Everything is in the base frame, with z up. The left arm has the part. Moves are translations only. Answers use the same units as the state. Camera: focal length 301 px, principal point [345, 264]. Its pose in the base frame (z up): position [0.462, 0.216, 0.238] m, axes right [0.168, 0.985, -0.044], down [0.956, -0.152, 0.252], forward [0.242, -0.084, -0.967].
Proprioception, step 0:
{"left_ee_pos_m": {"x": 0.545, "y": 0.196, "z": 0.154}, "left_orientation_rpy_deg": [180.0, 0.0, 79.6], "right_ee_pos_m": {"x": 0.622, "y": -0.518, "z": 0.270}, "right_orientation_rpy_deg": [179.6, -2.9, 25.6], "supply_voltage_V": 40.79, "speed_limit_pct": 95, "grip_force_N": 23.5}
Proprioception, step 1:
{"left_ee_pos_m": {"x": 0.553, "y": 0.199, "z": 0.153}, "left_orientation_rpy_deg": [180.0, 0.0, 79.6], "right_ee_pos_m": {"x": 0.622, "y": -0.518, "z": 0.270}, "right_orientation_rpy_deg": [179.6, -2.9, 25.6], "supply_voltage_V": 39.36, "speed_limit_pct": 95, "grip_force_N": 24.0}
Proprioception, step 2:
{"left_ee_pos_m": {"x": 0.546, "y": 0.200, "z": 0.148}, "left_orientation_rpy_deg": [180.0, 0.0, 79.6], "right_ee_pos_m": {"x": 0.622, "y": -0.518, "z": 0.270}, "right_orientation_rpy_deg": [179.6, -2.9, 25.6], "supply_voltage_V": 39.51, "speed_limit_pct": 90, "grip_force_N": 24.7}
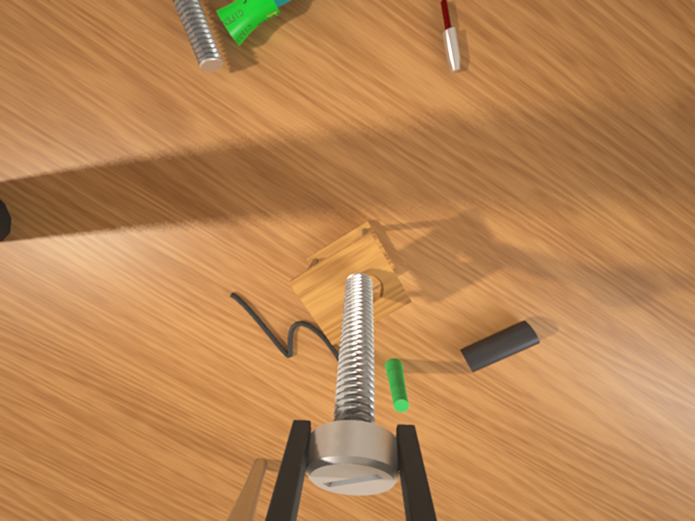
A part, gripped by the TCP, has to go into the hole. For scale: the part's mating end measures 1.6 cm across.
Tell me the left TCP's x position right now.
0.546 m
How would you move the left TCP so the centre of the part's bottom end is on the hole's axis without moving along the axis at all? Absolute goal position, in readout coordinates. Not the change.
{"x": 0.552, "y": 0.204, "z": 0.148}
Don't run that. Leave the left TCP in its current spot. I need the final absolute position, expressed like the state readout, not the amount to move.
{"x": 0.546, "y": 0.200, "z": 0.148}
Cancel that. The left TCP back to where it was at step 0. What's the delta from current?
{"x": -0.001, "y": -0.004, "z": 0.006}
